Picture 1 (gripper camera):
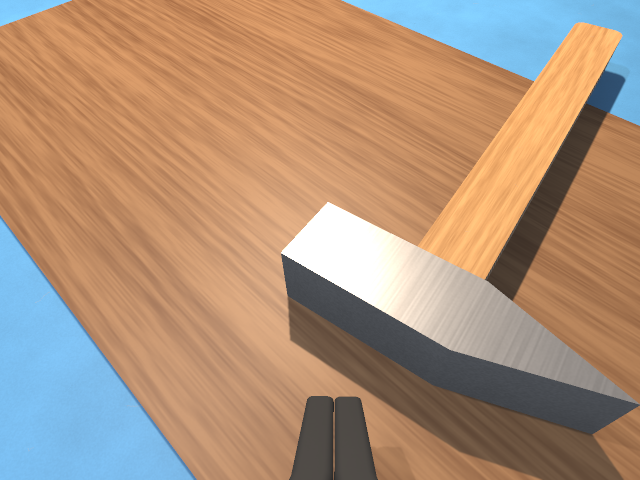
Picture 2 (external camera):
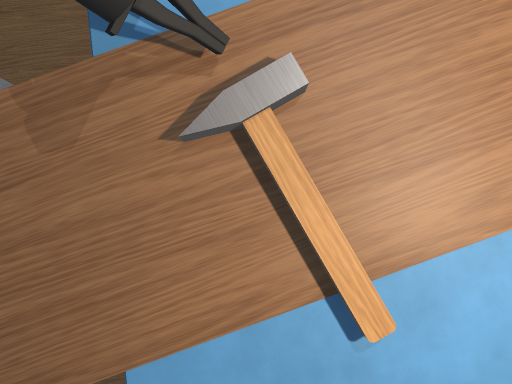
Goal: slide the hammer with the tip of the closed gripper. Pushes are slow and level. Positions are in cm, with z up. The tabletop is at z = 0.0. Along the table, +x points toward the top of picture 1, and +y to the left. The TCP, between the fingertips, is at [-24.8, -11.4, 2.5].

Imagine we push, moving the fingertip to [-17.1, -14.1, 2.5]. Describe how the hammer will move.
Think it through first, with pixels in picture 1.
The push goes from [334, 413] to [398, 216].
In picture 1, it goes mostly up.
The center of mass is at [428, 283]. Projected to the push's height, it's at [433, 268].
The push's line passes left of the center of mass.
Pushing up, left of the center of mass, turns it clockwise.
Answer: It slides, and turns clockwise by about 25° (seen from above).
